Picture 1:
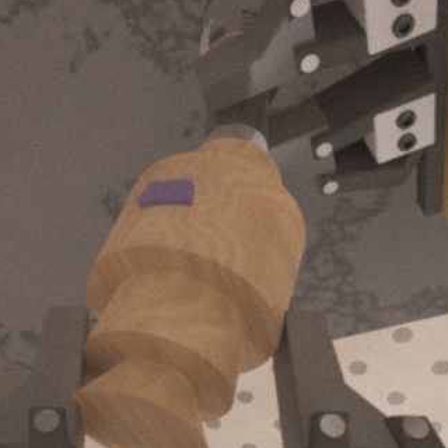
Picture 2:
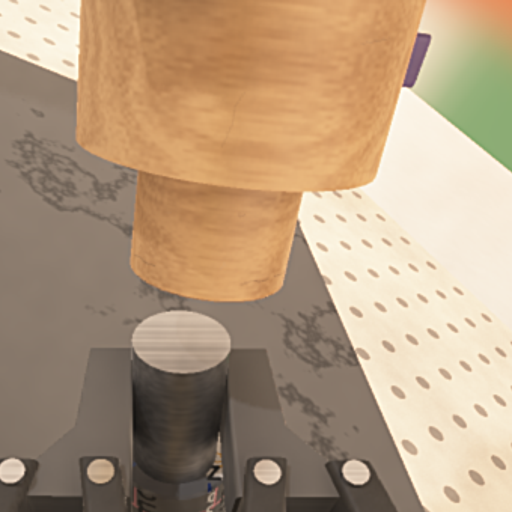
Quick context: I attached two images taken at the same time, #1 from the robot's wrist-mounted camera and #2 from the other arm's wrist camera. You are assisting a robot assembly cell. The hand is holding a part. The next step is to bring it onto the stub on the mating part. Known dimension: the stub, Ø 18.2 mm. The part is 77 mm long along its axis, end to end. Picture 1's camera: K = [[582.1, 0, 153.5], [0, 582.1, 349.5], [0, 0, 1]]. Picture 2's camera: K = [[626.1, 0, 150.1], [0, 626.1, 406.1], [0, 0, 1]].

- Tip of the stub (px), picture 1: (234, 151)
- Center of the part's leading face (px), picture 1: (233, 179)
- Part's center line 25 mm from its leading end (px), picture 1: (208, 245)
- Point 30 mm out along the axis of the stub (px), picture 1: (231, 228)
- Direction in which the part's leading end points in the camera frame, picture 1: [0.32, -0.79, 0.52]
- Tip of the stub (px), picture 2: (181, 340)
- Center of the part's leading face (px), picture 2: (206, 271)
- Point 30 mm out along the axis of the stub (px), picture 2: (190, 184)
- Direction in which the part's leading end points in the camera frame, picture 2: [-0.10, 0.83, 0.54]
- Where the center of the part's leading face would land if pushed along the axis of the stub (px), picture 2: (199, 344)
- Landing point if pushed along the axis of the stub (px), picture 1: (235, 140)
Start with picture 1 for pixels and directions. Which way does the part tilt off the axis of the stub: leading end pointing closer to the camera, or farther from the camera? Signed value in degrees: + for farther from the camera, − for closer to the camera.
1.5
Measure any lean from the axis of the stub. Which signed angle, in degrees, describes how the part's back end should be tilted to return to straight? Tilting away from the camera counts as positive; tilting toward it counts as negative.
+1.5°
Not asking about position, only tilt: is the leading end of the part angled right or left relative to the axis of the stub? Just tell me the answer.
Right
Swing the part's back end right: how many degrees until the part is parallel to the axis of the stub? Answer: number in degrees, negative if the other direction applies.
12.6
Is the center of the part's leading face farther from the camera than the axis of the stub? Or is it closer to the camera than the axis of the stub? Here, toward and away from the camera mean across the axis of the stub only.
Closer
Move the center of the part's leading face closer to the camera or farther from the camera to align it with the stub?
Farther
